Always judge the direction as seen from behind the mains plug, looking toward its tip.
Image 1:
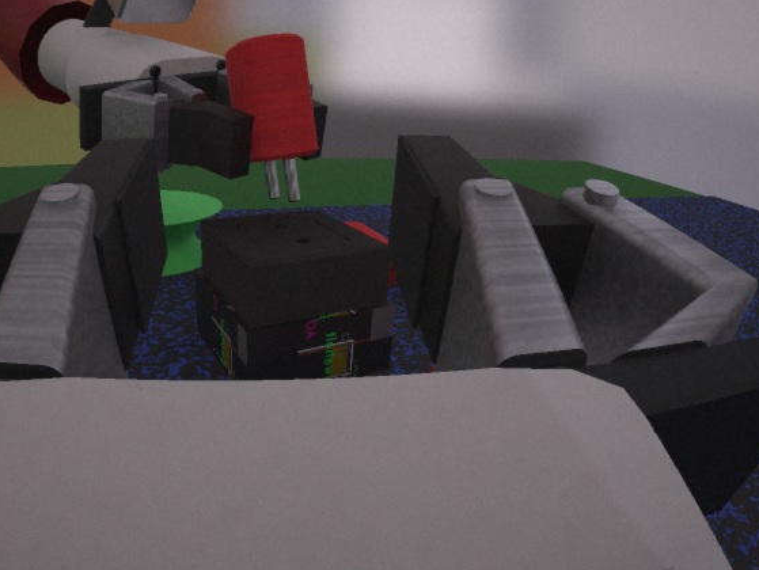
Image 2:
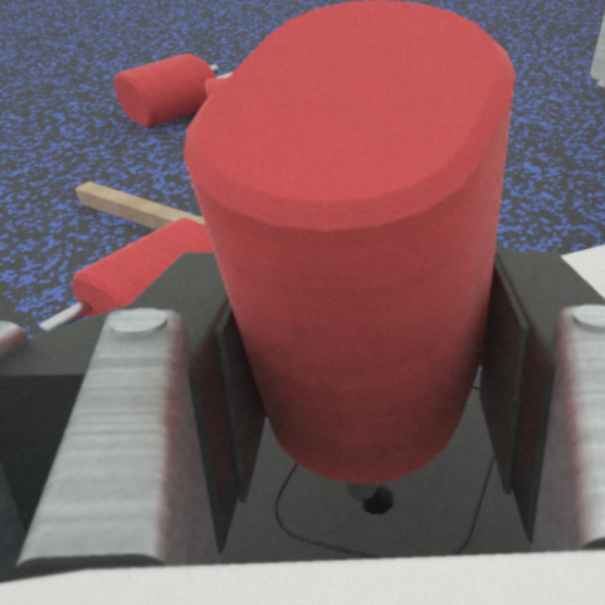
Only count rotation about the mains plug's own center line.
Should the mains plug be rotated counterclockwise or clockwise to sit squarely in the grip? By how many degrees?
22 degrees counterclockwise
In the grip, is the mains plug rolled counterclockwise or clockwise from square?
Clockwise
